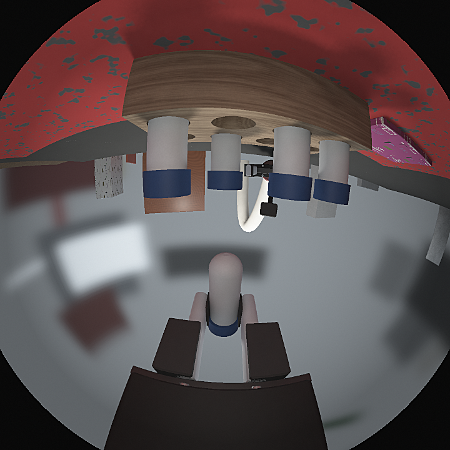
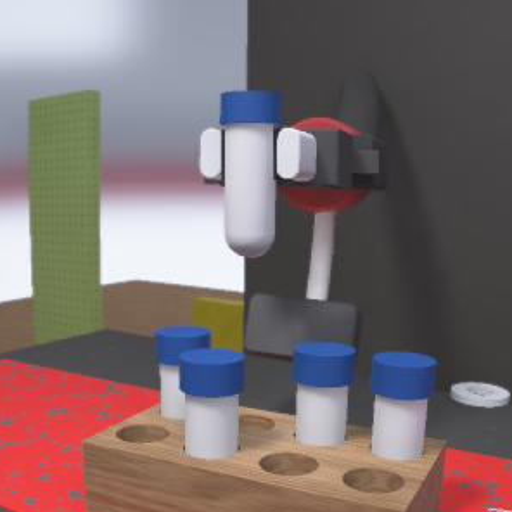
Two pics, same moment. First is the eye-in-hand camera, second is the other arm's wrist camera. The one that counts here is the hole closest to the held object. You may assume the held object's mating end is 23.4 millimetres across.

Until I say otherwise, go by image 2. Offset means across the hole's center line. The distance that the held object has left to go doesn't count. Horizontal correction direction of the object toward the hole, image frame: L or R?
R
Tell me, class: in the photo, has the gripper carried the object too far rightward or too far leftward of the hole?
It has carried it too far leftward.
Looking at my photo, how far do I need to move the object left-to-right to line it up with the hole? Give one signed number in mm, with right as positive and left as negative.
+1 mm
